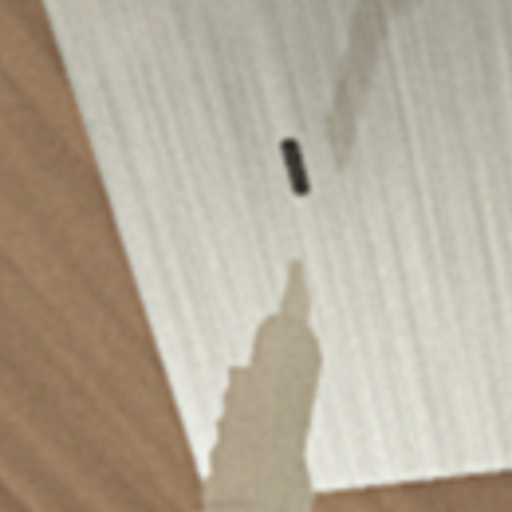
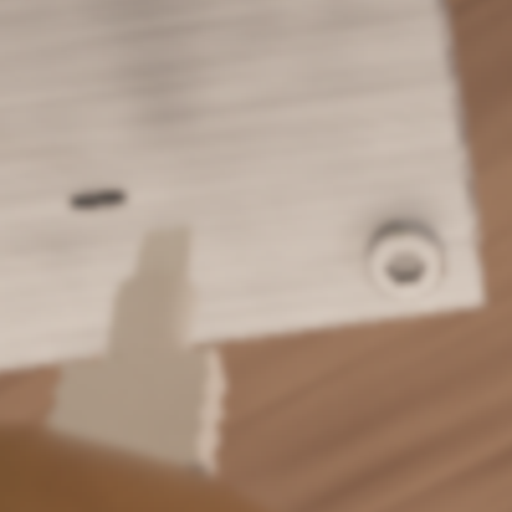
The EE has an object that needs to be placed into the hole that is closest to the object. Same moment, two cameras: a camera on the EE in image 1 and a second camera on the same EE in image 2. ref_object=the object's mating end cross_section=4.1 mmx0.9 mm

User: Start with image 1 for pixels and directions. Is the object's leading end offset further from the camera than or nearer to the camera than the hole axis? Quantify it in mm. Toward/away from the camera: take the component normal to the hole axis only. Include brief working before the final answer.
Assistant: Image 1: tip at [300, 282], hole at [295, 167]
Image 2: tip at [168, 232], hole at [97, 199]
Let g be the gap along the axis, d the offset away from image 1's camera, and s the offset to the right in image 1
s ≈ 1.9 mm
In image 1 it looks 7.8 mm out along the axis: 0.47 g + 0.88 d - 0.01 s = 7.8
In image 2 it looks 0.9 mm out along the axis: 0.51 g - 0.06 d - 0.86 s = 0.9
Solving: g = 5.7 mm, d = 5.9 mm
=> Further, 5.9 mm
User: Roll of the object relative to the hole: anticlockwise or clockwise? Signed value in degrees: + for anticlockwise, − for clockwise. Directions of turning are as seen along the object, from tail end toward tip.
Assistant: -1
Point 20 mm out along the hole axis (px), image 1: [265, 313]
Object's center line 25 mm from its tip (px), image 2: [134, 427]
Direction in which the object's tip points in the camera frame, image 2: [-0.02, -0.68, 0.73]
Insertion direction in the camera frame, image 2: [-0.02, -0.68, 0.73]
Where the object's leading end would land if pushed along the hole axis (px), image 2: [175, 194]
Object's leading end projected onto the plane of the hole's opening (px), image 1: [308, 242]
